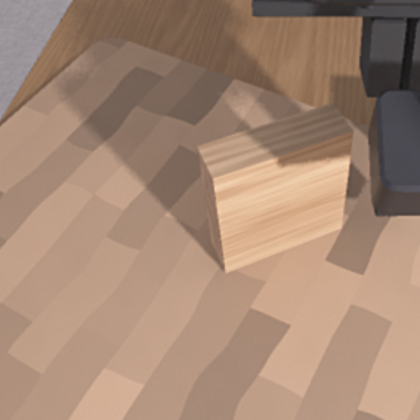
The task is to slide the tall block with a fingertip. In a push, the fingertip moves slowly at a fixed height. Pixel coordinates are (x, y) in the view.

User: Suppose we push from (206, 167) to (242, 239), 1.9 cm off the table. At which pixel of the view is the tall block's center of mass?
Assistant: (276, 191)

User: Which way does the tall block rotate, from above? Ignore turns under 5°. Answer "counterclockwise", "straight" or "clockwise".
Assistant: counterclockwise
